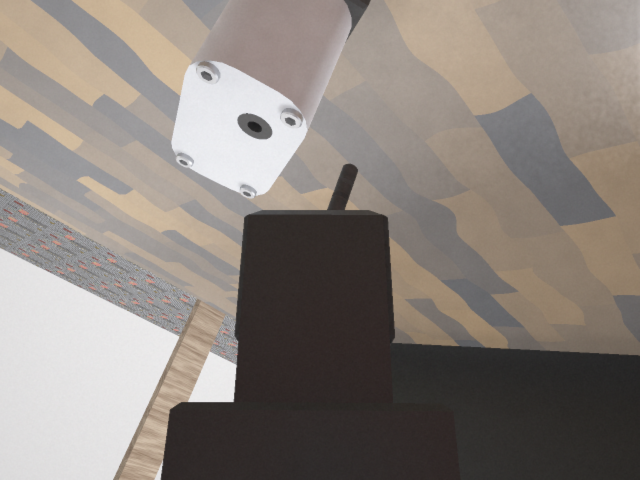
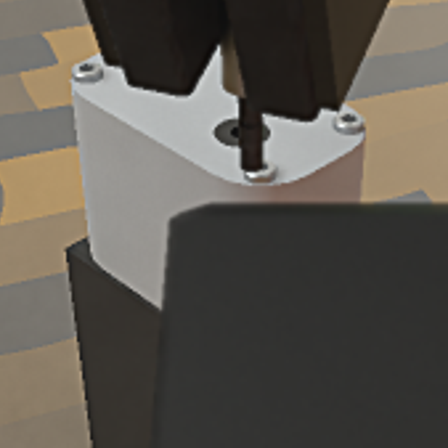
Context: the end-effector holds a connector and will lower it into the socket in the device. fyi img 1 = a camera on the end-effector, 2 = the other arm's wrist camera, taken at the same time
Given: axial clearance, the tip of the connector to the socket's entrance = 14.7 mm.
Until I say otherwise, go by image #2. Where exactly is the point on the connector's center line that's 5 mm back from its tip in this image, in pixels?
x=251, y=139
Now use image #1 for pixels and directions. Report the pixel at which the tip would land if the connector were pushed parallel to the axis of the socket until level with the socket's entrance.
x=369, y=117
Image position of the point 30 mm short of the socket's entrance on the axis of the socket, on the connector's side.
x=208, y=220
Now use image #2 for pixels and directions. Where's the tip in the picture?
x=251, y=168
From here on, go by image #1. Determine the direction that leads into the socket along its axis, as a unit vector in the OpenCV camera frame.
[0.31, -0.85, 0.43]
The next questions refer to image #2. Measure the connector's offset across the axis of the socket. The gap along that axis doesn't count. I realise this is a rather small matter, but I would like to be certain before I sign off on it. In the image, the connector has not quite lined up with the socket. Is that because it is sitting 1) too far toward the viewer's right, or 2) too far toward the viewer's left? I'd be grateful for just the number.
1
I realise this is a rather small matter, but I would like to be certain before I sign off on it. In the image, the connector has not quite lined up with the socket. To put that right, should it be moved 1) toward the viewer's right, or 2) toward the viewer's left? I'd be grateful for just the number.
2
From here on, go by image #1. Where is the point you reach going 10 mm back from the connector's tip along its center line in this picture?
x=337, y=205
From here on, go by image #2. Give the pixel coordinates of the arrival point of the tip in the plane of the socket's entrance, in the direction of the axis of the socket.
x=252, y=248
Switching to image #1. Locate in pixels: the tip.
x=351, y=167
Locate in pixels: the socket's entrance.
x=254, y=126
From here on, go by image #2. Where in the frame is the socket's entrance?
x=242, y=132
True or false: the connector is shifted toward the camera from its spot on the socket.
True
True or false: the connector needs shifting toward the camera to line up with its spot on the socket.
False
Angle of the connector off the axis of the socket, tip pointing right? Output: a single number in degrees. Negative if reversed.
1
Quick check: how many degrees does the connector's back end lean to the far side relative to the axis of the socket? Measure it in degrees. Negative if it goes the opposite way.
0
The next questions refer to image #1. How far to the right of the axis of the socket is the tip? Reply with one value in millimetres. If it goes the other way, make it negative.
25
